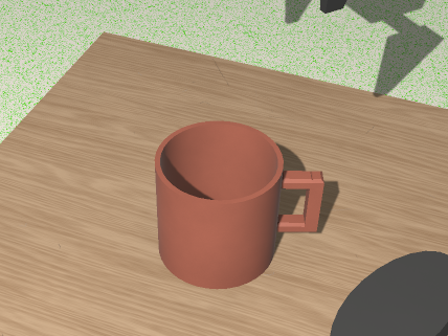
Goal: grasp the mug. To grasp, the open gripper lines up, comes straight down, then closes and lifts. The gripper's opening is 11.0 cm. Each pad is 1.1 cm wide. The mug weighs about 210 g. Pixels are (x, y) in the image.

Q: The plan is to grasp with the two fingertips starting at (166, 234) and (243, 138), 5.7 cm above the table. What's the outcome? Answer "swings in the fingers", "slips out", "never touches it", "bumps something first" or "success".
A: success
